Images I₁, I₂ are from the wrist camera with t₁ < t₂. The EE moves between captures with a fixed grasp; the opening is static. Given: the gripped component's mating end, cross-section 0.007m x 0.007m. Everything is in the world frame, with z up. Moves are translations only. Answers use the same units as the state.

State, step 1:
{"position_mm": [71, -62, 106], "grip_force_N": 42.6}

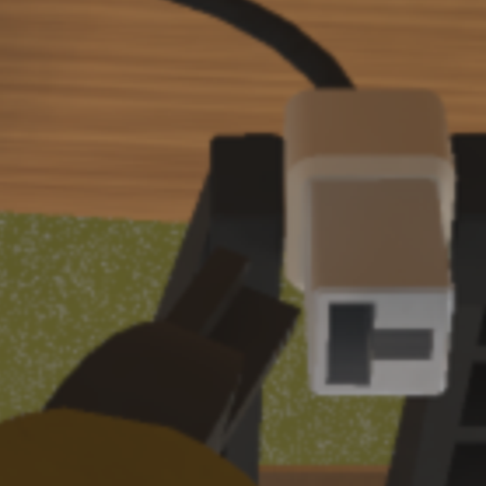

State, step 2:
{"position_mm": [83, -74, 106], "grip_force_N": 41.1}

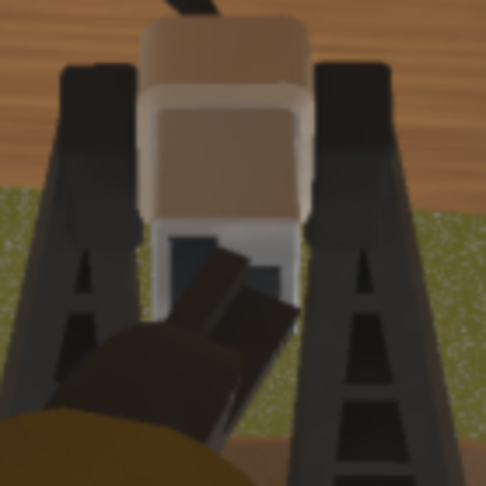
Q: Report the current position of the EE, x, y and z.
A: [83, -74, 106]
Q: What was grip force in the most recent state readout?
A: 41.1 N
